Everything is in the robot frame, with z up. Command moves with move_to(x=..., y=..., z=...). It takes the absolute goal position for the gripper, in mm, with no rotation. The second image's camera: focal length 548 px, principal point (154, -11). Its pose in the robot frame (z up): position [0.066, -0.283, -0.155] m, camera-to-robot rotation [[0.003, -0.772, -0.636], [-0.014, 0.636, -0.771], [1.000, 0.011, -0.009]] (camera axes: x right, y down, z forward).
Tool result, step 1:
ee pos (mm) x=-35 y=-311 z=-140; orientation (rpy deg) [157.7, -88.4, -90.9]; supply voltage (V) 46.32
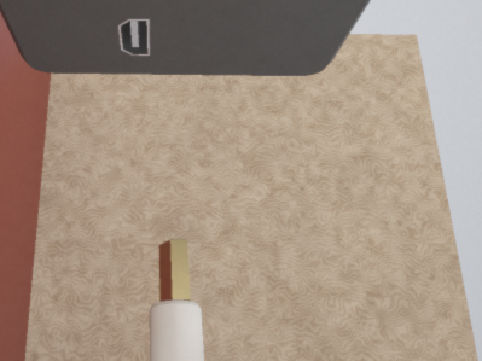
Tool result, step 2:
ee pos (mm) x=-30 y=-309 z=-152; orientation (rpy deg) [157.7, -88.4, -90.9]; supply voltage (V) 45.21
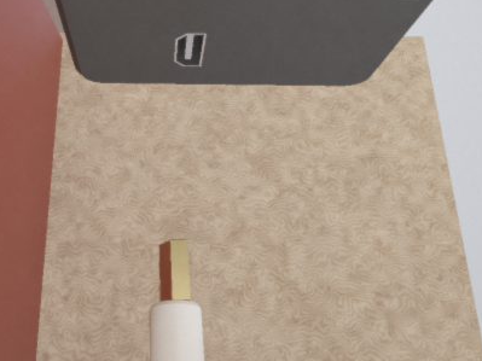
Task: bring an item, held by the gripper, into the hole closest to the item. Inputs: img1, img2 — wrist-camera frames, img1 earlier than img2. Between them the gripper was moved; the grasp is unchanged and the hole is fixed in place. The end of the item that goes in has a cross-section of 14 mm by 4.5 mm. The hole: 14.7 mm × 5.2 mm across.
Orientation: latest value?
[157.7, -88.4, -90.9]
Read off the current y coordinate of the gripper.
-309 mm
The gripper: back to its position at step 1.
move_to(x=-35, y=-311, z=-140)
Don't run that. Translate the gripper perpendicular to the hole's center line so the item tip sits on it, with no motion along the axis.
move_to(x=-31, y=-309, z=-148)
